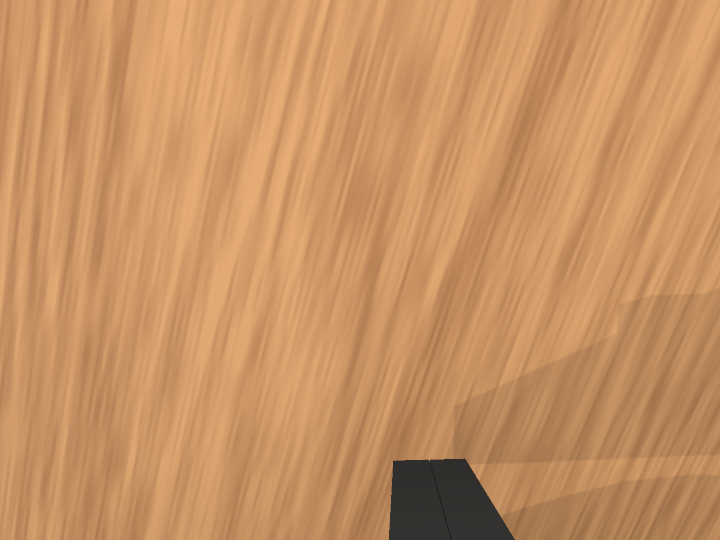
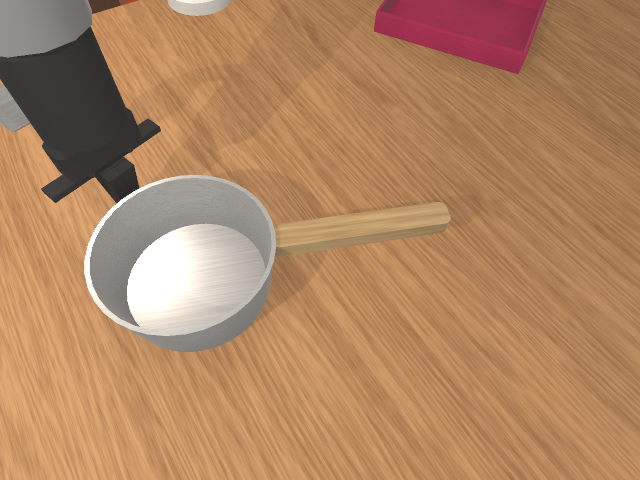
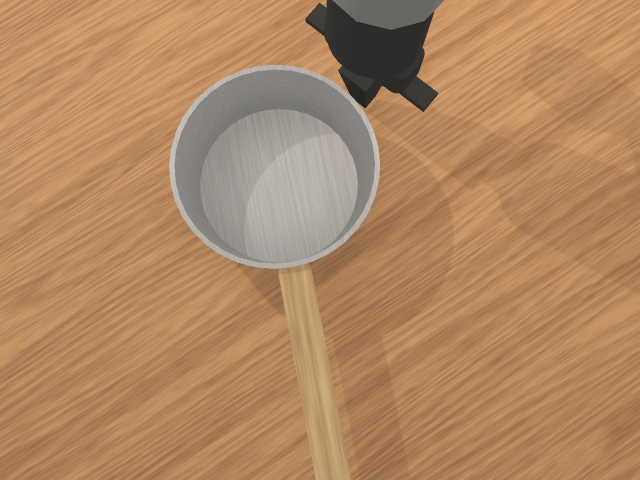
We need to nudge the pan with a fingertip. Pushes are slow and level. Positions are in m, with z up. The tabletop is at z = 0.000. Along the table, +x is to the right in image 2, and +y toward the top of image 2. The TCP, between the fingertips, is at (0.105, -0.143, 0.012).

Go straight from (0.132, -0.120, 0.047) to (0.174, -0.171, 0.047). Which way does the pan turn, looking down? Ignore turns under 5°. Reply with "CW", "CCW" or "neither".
CW
